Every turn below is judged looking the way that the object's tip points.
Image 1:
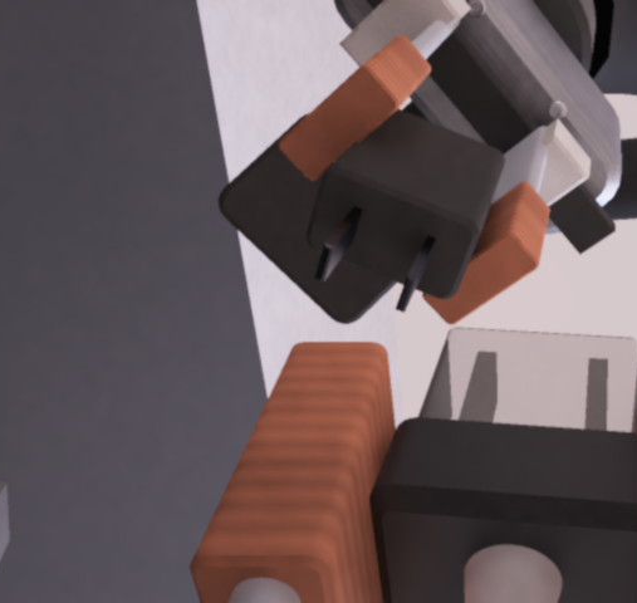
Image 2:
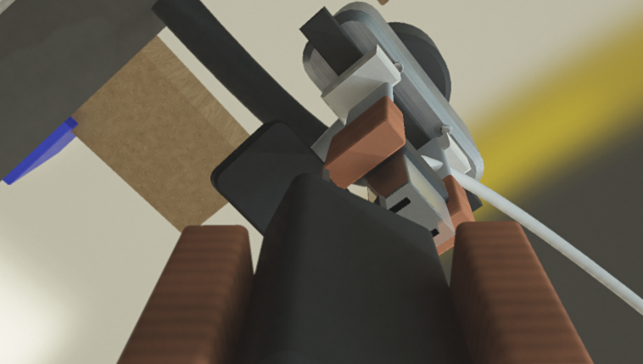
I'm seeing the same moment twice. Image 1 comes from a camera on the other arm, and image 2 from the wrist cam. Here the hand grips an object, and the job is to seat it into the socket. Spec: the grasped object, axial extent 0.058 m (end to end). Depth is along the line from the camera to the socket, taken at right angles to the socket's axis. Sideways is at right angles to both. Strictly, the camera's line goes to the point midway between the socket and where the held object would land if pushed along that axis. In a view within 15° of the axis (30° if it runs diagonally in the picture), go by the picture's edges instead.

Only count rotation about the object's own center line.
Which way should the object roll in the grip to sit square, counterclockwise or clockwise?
Counterclockwise
